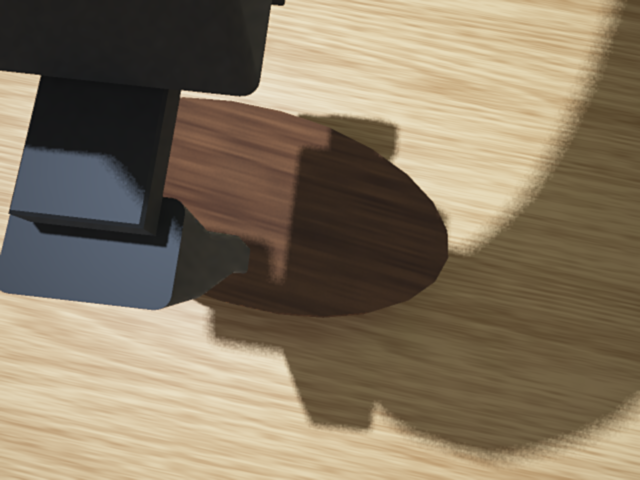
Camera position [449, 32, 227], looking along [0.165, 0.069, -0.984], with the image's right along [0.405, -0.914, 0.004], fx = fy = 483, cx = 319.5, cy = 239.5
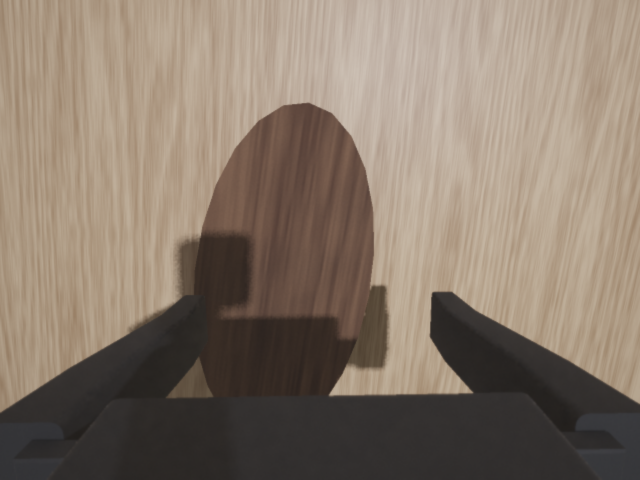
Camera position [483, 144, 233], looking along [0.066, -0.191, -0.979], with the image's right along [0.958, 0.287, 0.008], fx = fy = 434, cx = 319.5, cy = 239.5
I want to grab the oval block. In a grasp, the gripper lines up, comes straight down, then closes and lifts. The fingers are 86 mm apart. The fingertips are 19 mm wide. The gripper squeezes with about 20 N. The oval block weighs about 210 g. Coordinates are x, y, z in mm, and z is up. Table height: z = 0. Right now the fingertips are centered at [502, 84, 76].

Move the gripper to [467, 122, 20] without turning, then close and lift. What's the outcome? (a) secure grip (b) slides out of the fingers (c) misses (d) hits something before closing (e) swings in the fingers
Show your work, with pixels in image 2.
Open fingertips: [184, 186] and [361, 184]
Their height above the table: 20 mm
Way in: a finger hits the oval block at [364, 206].
Answer: d
